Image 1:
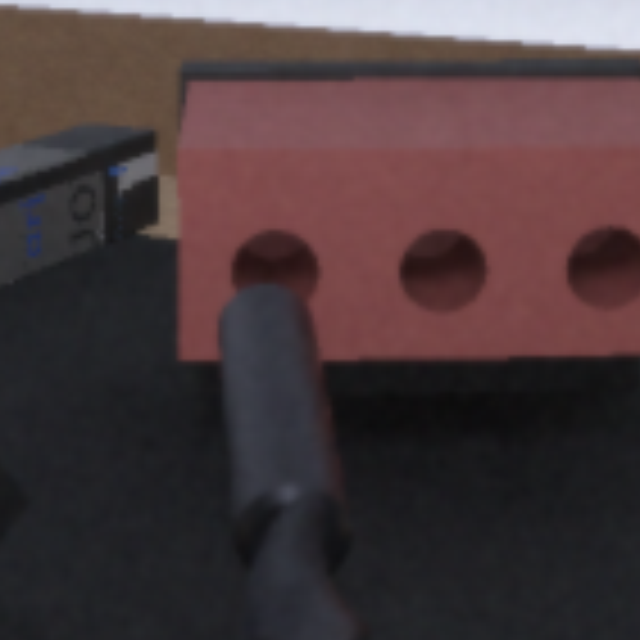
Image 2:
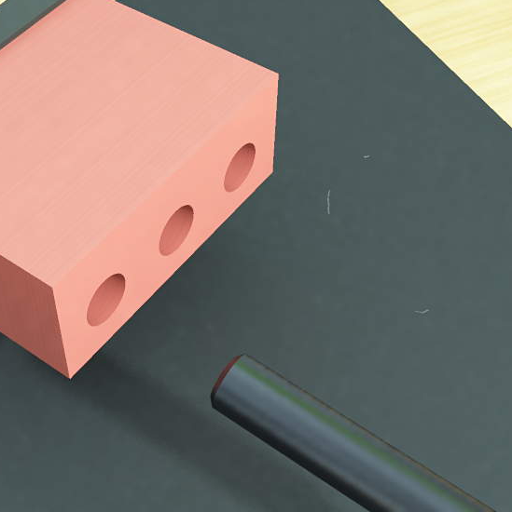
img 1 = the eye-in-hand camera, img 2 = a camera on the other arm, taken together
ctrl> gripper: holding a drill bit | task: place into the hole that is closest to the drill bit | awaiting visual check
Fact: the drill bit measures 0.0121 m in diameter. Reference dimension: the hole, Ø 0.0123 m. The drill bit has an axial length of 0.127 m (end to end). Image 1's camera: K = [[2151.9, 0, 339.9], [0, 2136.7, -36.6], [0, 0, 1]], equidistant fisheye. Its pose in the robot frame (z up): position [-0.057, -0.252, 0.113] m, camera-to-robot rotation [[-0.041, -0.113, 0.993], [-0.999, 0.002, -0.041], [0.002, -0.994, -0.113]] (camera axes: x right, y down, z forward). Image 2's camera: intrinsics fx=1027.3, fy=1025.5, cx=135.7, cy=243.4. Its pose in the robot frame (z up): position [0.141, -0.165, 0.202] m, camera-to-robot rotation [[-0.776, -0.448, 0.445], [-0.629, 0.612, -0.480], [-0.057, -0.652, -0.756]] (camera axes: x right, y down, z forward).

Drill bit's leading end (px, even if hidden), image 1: [265, 324]
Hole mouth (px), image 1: [275, 272]
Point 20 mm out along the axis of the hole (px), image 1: [276, 311]
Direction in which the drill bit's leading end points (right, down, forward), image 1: [-0.08, -0.23, 0.97]
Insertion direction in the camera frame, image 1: [-0.04, -0.11, 0.99]
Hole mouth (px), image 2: [106, 300]
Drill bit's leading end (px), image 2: [224, 377]
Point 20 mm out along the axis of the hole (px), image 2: [184, 348]
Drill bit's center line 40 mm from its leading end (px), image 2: [413, 499]
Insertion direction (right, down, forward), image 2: [-0.78, -0.45, 0.45]
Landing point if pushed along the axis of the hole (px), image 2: [100, 300]
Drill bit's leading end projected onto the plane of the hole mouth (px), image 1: [263, 263]
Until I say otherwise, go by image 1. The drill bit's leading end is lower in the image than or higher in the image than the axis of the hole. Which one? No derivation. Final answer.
Higher
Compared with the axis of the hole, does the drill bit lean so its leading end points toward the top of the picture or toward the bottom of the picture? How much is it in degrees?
Up, 7°
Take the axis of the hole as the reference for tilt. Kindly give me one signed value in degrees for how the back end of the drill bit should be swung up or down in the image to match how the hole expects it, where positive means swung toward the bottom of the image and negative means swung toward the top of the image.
-7°
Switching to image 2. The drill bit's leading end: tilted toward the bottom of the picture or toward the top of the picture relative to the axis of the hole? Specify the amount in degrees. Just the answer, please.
Up, 1°
